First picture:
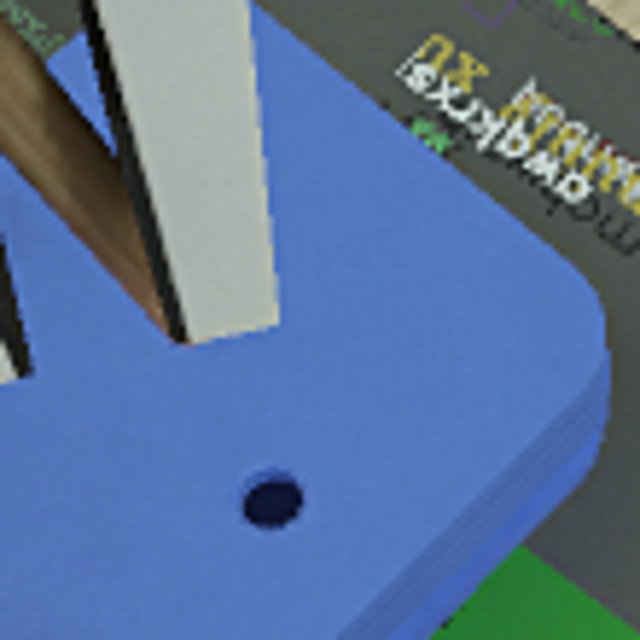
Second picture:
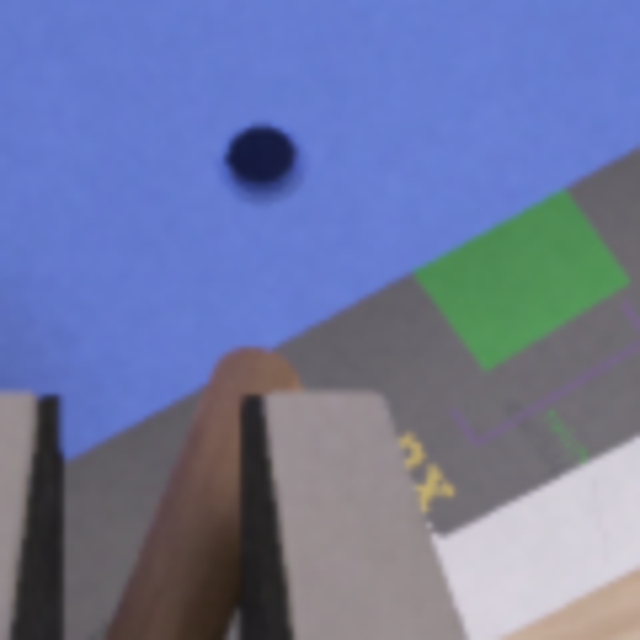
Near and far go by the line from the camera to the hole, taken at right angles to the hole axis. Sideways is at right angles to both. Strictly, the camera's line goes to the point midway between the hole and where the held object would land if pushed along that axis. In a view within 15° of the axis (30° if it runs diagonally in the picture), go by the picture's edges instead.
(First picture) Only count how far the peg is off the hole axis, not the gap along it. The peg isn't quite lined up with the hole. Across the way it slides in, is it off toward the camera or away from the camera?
toward
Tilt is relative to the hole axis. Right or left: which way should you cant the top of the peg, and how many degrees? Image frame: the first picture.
Right, 11 degrees
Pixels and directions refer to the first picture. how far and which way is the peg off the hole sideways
1.0 mm left
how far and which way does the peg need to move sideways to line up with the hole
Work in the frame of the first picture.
1.0 mm right
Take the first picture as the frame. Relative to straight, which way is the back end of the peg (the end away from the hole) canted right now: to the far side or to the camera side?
Camera side
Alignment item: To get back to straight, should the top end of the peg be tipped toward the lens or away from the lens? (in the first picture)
The top end should be tipped 2° away from the lens.
